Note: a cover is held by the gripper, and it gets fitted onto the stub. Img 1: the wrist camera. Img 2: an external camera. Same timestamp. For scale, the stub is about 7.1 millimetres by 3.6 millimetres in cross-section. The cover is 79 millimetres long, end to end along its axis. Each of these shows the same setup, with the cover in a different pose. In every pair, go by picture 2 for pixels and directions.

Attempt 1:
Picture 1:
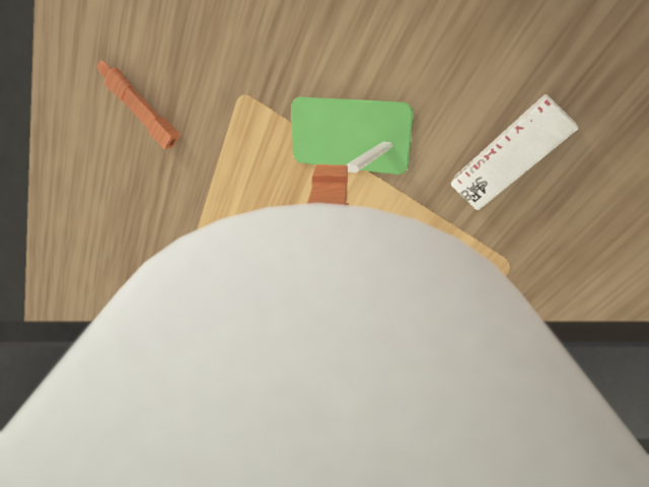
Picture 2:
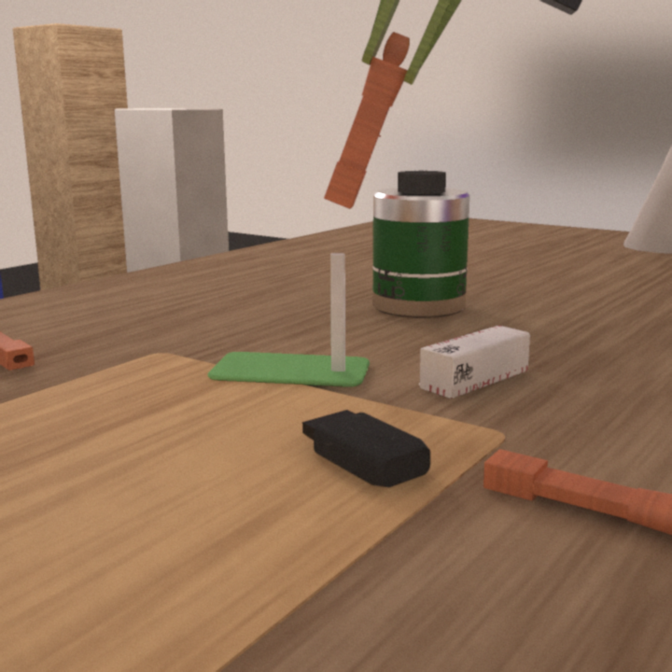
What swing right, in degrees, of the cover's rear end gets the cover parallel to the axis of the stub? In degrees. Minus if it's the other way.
-21
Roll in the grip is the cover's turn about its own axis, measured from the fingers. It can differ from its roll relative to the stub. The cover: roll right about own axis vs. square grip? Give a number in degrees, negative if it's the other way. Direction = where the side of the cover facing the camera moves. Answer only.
0
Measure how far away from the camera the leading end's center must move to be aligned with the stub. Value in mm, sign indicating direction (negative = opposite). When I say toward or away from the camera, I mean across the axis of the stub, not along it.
-2
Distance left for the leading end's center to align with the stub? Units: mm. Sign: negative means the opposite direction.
0
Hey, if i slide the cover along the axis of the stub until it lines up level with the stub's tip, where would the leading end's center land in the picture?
(338, 253)
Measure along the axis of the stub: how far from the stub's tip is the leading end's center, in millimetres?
24 mm

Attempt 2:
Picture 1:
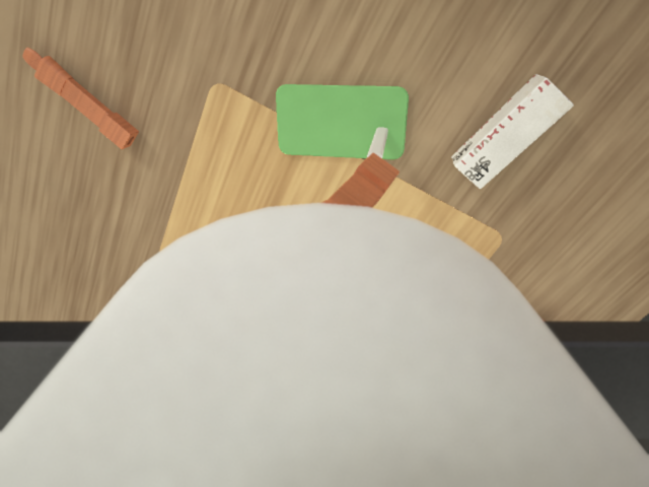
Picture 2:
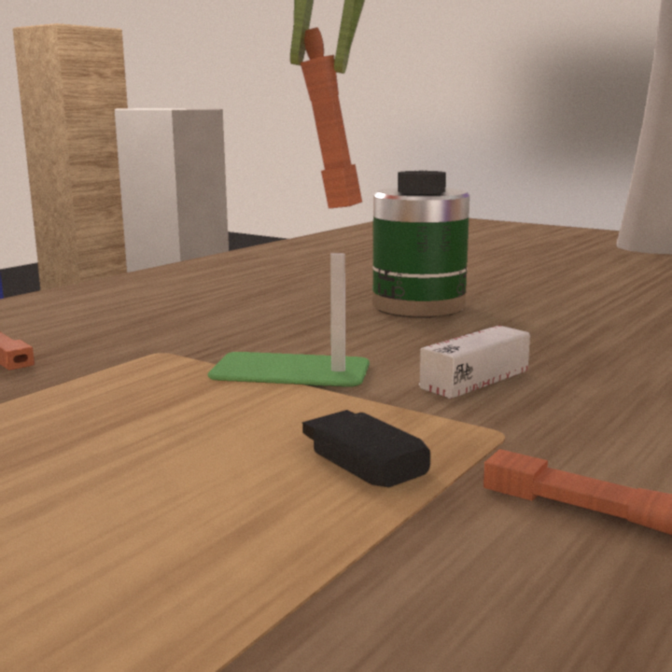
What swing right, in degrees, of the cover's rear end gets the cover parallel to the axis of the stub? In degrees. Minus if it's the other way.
11
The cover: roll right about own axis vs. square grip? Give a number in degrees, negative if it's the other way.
-30
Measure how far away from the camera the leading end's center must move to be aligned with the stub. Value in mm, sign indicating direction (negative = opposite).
0
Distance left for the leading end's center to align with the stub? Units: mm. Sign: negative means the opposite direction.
4
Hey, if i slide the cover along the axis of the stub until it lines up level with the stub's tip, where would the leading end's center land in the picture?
(345, 254)
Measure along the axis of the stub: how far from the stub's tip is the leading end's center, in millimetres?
23 mm

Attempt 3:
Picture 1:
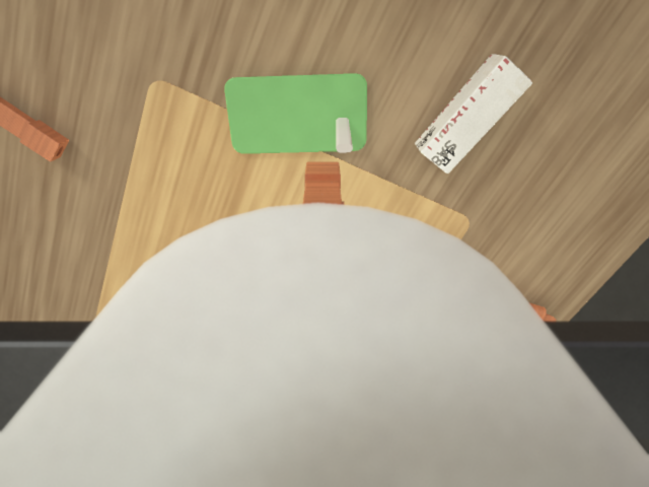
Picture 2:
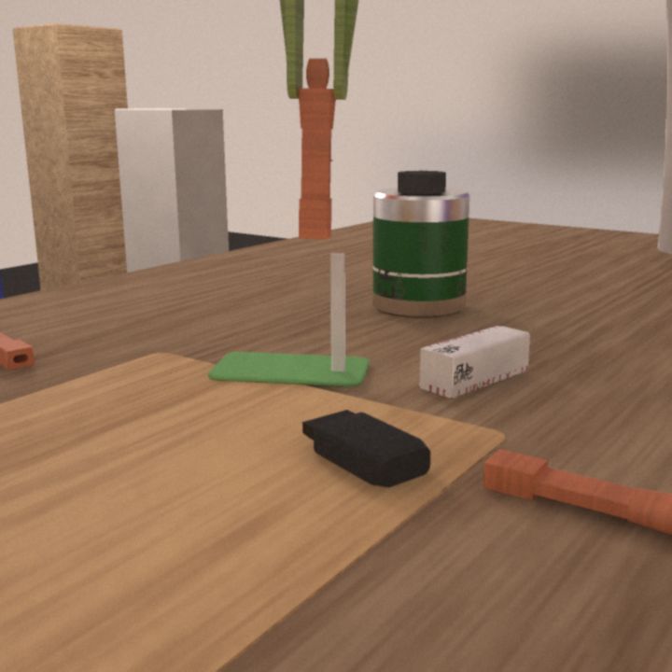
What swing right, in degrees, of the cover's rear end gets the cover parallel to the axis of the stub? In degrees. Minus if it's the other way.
-2
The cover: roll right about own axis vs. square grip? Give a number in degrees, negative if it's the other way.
0
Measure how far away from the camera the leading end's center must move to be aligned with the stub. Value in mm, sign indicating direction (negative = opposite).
6
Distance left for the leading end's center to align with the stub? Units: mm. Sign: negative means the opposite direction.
-11
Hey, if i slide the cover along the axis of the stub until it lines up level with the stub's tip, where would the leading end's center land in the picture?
(315, 256)
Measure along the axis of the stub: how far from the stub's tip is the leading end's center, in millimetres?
9 mm
